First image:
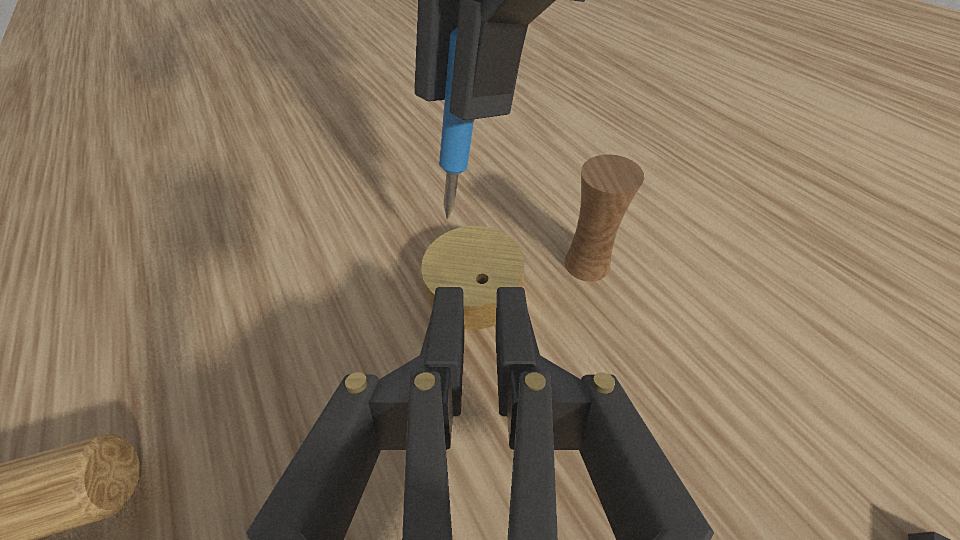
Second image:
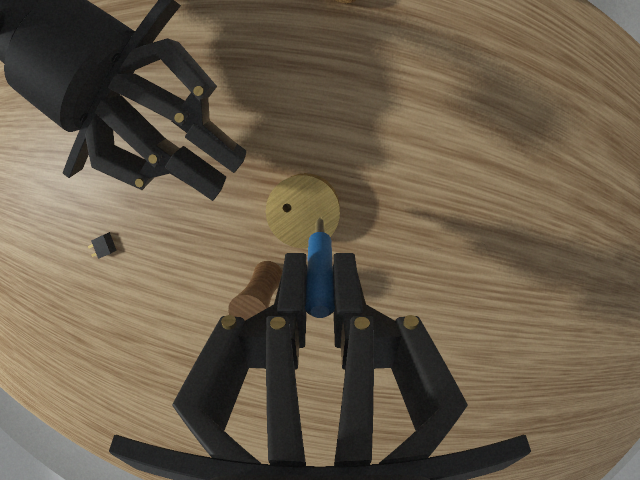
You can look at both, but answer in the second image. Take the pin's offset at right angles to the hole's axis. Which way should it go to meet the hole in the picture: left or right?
Left

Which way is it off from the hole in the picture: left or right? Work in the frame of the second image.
Right

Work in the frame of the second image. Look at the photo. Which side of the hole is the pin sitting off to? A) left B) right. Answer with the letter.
B

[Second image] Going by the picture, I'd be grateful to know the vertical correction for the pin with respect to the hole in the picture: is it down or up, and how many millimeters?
Up, 1.0 mm

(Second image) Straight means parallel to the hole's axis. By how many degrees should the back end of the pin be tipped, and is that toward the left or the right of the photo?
3°, toward the left.

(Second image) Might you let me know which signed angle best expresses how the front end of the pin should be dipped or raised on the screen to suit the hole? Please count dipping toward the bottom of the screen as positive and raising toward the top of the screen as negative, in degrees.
+18°

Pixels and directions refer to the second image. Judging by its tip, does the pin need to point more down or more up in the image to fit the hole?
down
